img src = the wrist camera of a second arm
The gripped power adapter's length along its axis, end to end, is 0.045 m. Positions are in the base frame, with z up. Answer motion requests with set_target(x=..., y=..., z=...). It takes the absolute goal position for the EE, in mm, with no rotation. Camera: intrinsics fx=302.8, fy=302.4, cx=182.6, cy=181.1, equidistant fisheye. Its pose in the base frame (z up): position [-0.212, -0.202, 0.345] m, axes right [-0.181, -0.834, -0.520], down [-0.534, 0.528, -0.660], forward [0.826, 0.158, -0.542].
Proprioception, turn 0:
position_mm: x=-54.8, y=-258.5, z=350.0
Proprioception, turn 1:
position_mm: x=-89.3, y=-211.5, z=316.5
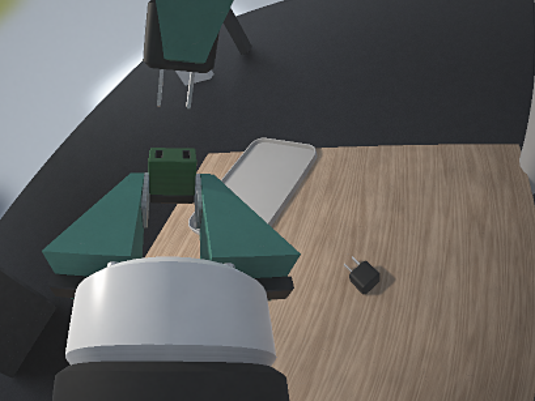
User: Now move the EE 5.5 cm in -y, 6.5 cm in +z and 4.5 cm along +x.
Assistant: set_target(x=-44.3, y=-266.5, z=381.5)

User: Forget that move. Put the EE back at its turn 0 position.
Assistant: set_target(x=-54.8, y=-258.5, z=350.0)
